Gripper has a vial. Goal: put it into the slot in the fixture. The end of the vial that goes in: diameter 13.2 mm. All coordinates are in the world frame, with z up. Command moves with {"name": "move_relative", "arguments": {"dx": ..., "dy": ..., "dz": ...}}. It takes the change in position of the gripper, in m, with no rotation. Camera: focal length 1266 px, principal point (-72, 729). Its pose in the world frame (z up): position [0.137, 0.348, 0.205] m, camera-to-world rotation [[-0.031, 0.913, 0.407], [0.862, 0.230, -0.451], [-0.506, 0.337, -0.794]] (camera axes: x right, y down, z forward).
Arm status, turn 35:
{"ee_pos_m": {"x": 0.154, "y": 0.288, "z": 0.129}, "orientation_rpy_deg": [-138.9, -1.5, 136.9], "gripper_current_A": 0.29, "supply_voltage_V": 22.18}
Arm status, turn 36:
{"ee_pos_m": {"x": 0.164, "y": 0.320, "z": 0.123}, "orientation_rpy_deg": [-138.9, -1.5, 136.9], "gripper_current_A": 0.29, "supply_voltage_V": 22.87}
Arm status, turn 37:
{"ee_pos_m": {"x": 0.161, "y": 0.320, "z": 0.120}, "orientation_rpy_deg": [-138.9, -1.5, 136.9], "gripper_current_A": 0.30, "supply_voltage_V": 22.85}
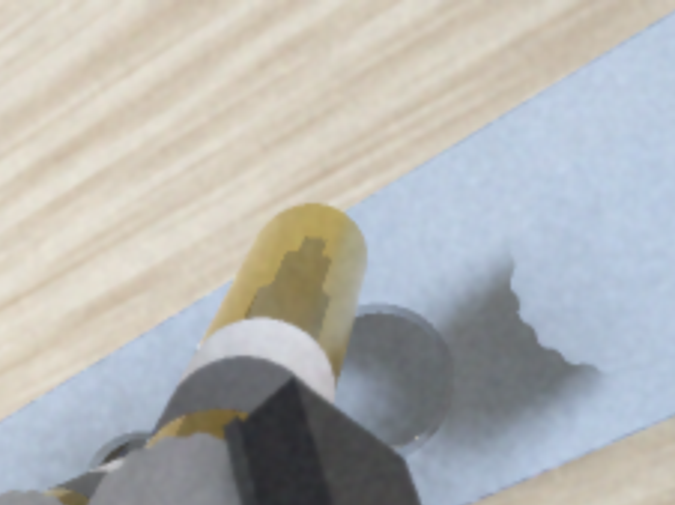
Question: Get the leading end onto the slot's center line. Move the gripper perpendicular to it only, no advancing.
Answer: {"name": "move_relative", "arguments": {"dx": 0.013, "dy": 0.009, "dz": 0.000}}
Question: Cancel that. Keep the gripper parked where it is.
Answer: {"name": "move_relative", "arguments": {"dx": 0.000, "dy": 0.000, "dz": 0.000}}
